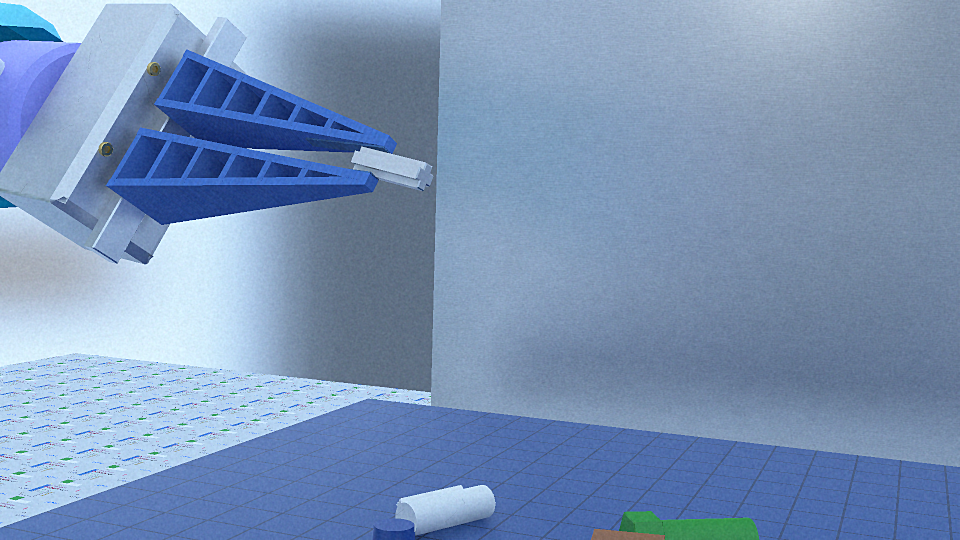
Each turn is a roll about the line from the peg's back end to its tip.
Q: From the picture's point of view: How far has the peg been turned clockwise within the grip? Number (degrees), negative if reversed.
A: -13
